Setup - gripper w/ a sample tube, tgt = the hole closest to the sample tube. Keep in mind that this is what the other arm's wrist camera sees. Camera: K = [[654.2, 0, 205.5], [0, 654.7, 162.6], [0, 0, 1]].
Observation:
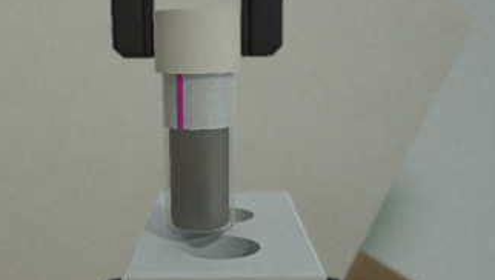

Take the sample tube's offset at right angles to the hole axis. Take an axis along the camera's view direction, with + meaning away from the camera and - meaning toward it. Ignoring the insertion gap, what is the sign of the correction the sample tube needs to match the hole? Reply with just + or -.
-

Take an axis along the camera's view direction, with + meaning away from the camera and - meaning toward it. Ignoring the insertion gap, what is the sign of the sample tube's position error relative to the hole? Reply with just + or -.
+

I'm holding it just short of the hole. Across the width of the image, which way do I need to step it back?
To the right.

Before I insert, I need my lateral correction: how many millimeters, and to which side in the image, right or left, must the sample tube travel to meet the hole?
4 mm, right

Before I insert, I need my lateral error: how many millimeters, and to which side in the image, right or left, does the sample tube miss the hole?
4 mm, left
